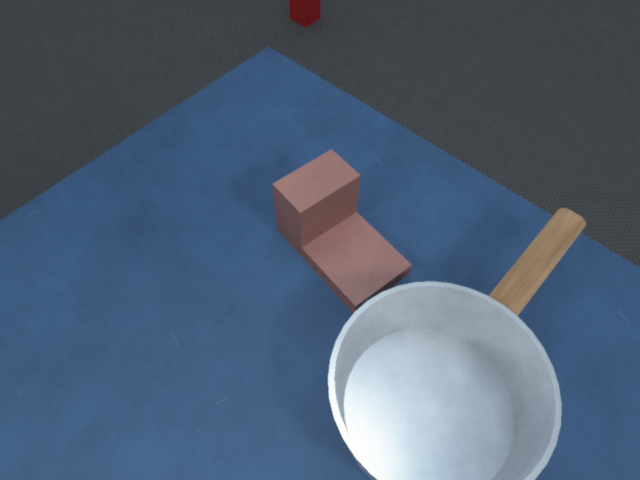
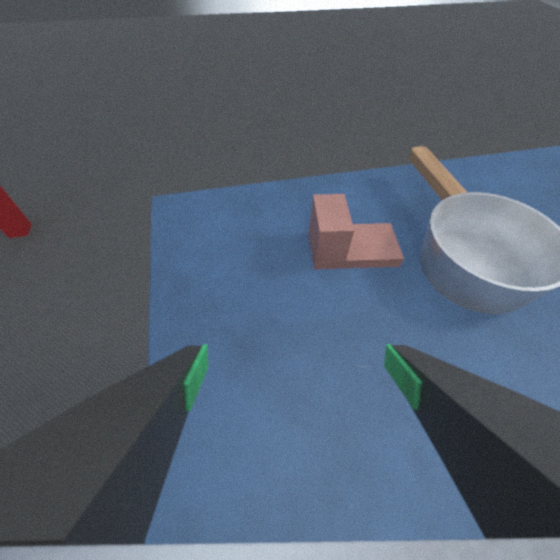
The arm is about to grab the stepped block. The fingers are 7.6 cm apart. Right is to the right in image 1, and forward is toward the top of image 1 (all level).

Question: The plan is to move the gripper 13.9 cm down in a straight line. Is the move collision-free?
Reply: Yes
